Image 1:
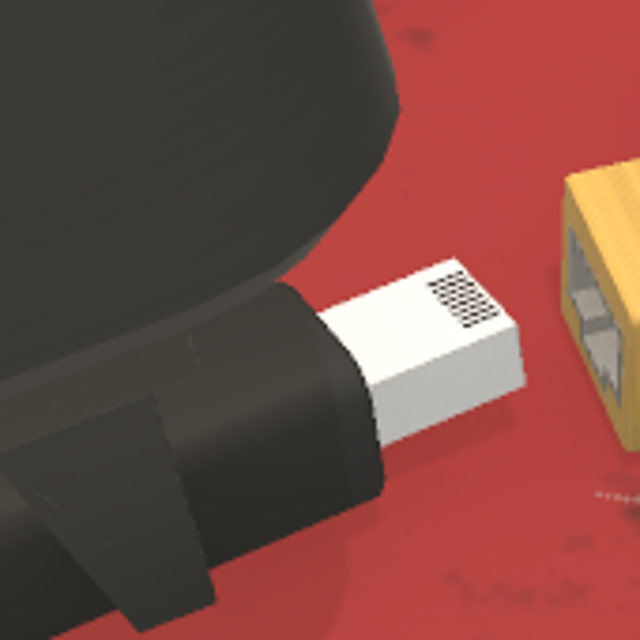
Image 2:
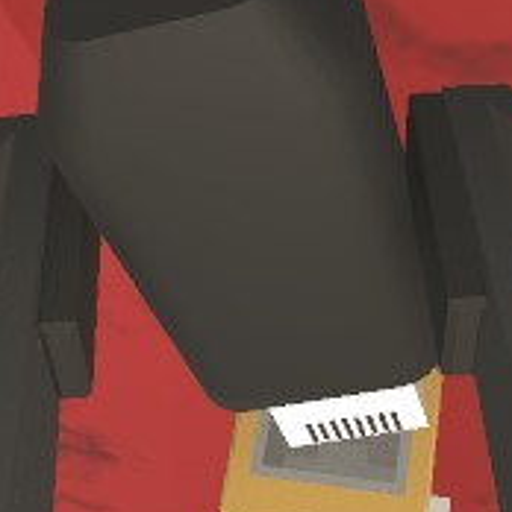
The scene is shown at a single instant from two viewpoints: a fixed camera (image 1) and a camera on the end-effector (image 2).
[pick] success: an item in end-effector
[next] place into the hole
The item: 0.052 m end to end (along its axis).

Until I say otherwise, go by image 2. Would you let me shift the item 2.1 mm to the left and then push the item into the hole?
Not yet. Tilt the item's tail end 10 degrees to the right and 3 degrees toward the viewer, pivoting on its tip. Turn it 13 degrees clockwise, as seen from its tail end. Then make that move, and slide it straight in.
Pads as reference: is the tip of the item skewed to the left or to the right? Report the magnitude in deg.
Right, 13 degrees
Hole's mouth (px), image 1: (595, 314)
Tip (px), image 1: (490, 320)
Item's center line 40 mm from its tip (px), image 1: (62, 499)
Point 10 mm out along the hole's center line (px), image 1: (484, 341)
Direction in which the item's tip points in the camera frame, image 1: [0.87, -0.33, 0.35]
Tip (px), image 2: (355, 402)
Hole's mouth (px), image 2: (333, 438)
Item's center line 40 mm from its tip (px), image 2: (225, 109)
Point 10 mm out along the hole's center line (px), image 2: (330, 394)
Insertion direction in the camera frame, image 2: [0.10, 0.50, 0.86]
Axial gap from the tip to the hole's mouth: 8.8 mm
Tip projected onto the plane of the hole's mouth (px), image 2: (356, 441)
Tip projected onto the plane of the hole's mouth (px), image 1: (587, 297)
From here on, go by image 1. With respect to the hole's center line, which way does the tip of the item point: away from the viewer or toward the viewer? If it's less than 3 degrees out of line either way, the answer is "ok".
Away
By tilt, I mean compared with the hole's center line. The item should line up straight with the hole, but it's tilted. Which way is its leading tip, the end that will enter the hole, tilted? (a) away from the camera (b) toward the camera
a
